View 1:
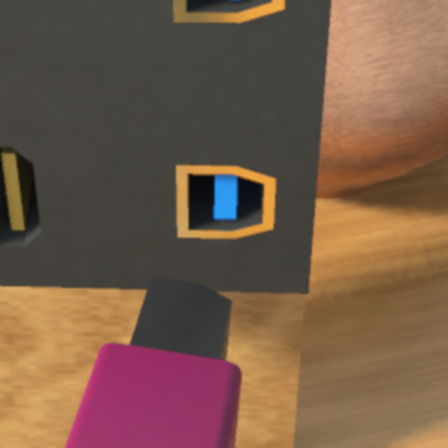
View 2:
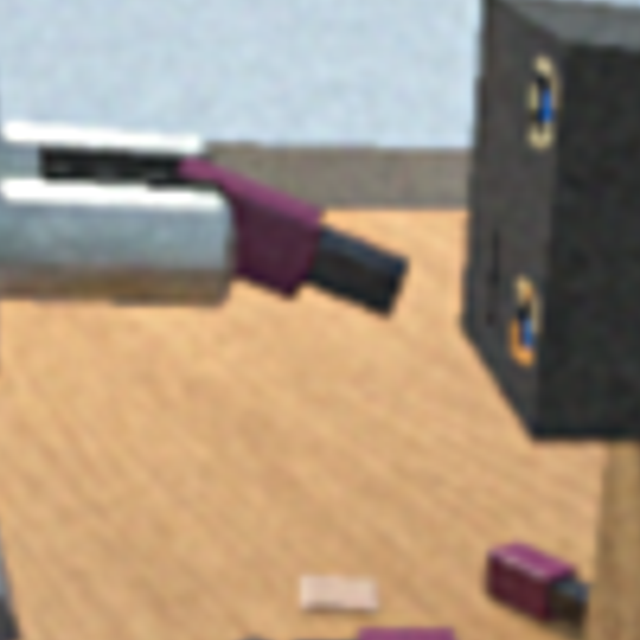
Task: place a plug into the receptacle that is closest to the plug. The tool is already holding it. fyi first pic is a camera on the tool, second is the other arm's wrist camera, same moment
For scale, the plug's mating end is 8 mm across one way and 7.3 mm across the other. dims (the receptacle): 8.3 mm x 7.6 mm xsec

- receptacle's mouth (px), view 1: [225, 202]
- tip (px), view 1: [189, 319]
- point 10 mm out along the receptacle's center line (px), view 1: [225, 281]
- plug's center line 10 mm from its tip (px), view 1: [171, 388]
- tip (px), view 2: [399, 292]
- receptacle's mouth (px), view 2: [525, 323]
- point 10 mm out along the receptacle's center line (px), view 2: [451, 320]
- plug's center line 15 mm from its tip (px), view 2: [288, 247]
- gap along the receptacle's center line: 16.5 mm
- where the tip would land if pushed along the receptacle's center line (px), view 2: [521, 298]
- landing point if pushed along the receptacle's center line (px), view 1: [193, 184]

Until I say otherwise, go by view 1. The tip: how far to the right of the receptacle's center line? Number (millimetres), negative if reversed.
-3.3

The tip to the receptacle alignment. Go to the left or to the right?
right

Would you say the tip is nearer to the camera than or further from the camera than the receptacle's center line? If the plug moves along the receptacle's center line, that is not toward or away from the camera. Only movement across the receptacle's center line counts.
nearer

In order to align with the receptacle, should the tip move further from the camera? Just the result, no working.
yes

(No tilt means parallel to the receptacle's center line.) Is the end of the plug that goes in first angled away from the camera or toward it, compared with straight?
away

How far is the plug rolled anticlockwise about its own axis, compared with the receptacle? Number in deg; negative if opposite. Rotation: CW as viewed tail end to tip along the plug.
-2.7

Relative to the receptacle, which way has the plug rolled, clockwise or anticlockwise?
clockwise

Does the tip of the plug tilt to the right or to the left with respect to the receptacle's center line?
right

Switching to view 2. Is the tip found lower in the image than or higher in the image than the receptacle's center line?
higher

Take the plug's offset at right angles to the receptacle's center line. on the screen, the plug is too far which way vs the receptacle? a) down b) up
b

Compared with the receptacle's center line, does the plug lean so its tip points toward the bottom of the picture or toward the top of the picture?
down

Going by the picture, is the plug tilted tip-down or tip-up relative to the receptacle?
tip-down
